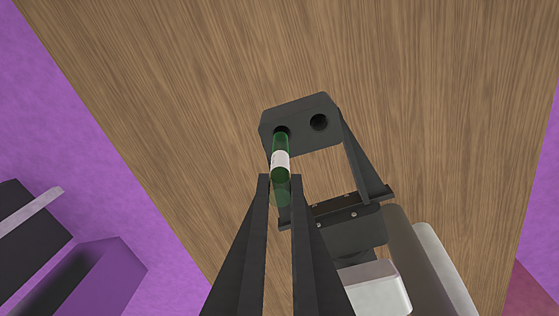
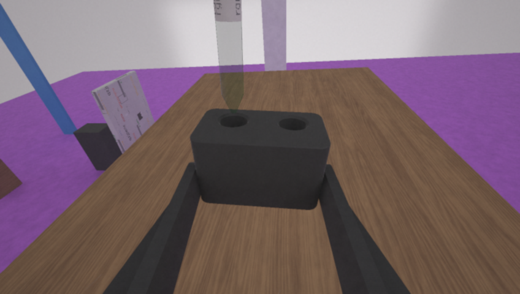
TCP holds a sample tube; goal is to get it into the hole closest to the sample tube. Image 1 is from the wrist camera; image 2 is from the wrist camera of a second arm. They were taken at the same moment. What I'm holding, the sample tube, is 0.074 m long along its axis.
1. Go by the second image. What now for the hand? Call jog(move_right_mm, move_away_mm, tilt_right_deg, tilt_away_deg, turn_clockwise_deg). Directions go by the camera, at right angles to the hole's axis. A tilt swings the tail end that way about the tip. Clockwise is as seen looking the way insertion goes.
jog(-0.2, -1.9, 0, 0, 0)
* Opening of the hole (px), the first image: (281, 134)
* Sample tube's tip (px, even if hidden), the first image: (280, 133)
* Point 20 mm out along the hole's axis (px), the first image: (281, 146)
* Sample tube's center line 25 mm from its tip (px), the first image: (280, 148)
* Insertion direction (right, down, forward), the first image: [0.01, -0.46, 0.89]
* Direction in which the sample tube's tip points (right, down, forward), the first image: [0.01, -0.46, 0.89]
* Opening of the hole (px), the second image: (233, 119)
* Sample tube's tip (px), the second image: (233, 112)
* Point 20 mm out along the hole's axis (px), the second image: (231, 75)
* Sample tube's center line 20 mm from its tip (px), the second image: (231, 67)
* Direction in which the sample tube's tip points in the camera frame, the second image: [-0.01, 0.83, 0.55]
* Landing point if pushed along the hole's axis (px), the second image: (234, 117)
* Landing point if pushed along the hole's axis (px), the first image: (280, 132)
